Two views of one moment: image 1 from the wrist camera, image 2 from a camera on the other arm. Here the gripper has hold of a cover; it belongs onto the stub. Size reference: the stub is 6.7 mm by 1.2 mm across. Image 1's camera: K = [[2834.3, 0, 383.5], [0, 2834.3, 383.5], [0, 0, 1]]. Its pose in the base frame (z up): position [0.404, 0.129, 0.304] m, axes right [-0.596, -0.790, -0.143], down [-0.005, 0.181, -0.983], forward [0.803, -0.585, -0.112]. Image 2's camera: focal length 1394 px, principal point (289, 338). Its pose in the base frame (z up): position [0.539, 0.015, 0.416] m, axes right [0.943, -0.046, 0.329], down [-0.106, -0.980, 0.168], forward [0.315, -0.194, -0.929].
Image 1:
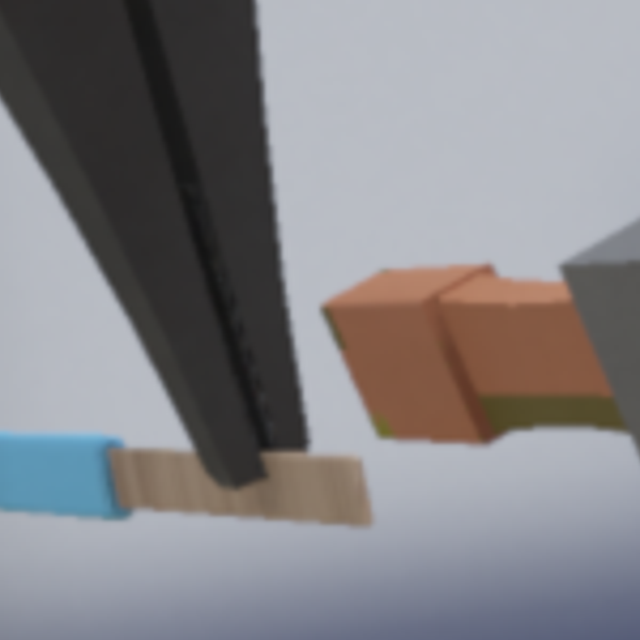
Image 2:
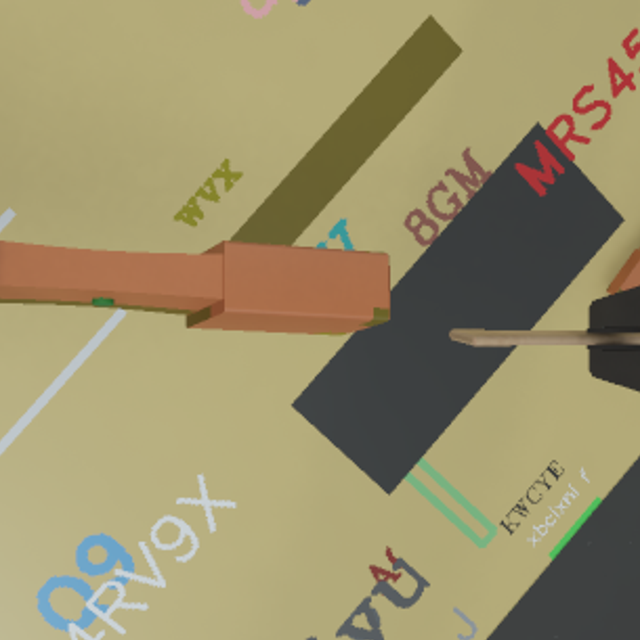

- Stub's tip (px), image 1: (364, 491)
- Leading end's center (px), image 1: (381, 354)
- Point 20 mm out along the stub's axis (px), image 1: (480, 497)
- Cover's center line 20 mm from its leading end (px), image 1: (501, 354)
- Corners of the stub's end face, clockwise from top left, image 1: (351, 457), (362, 454), (376, 524), (365, 528)
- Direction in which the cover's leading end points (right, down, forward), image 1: [-0.46, -0.01, 0.89]
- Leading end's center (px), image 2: (365, 295)
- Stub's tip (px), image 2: (460, 337)
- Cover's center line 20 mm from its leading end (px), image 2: (185, 284)
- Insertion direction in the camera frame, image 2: [0.93, 0.00, 0.36]
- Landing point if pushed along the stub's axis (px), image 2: (522, 297)
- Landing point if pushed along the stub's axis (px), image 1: (274, 357)
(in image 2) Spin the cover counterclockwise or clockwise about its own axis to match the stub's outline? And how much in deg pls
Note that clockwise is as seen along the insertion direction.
15° clockwise
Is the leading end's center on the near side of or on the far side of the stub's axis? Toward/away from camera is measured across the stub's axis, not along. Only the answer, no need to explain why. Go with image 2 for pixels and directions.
Near side
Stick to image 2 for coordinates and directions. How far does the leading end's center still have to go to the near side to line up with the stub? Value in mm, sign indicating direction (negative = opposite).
-14.4
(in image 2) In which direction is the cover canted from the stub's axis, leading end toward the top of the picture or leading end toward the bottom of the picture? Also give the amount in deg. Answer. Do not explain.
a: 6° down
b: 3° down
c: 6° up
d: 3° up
b
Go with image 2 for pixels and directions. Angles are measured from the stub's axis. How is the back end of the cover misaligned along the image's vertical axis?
Tilted up
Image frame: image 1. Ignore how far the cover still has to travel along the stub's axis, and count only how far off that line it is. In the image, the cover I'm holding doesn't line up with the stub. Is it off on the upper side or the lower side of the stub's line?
upper
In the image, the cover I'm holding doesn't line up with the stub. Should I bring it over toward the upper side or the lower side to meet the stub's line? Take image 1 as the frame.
lower
